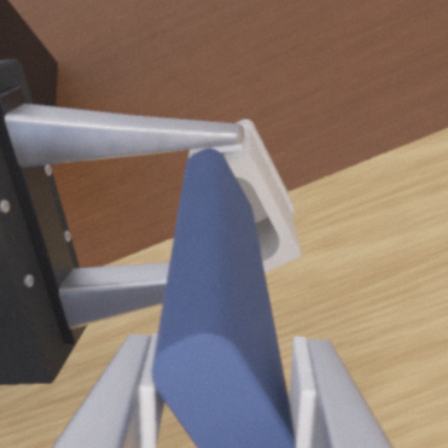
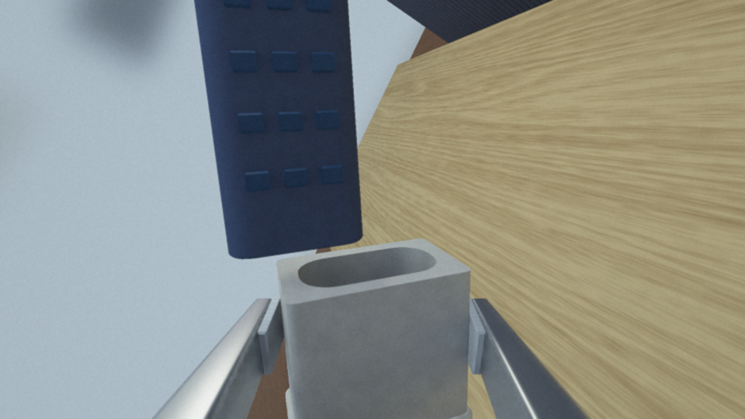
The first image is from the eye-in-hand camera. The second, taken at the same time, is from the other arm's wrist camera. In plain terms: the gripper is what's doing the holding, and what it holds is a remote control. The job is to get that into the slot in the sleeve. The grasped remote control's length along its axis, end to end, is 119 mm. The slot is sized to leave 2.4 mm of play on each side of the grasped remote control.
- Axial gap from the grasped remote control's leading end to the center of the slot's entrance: 8 mm
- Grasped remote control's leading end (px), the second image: (298, 244)
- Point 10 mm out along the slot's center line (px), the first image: (242, 232)
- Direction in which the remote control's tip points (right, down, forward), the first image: [-0.04, -0.33, 0.94]
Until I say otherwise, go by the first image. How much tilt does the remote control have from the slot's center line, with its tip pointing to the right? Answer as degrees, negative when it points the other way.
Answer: -2.6
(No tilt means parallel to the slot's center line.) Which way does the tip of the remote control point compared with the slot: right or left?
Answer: Left
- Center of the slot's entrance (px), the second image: (368, 264)
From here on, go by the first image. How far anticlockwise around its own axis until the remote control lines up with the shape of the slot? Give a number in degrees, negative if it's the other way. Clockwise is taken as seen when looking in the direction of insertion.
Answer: -0.9
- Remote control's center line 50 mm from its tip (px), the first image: (221, 246)
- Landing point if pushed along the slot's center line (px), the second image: (301, 276)
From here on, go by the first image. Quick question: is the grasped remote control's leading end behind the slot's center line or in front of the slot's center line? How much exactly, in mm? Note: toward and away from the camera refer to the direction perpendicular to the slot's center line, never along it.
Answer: In front, 15 mm
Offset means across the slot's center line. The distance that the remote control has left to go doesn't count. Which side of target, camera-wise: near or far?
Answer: Near.
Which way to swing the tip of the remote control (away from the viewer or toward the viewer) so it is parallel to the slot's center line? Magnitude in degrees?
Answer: Toward, 1.5°
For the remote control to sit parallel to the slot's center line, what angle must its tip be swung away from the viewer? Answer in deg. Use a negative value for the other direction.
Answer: -1.5
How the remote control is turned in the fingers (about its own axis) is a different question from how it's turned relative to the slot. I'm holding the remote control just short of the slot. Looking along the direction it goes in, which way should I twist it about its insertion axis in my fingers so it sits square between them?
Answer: Clockwise
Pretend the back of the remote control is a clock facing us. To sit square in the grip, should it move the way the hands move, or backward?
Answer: It should move the way the hands move, 29.4°.
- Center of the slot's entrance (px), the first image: (242, 221)
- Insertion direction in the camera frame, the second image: [0.04, 0.97, 0.23]
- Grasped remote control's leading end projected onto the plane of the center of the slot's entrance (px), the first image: (220, 182)
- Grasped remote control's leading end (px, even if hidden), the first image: (219, 190)
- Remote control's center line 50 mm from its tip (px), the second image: (276, 26)
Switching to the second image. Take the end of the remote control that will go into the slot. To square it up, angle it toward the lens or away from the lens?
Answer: Away from the lens
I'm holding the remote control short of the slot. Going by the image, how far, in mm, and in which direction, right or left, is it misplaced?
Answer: 17 mm, left
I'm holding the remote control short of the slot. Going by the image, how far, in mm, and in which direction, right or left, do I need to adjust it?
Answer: 17 mm, right
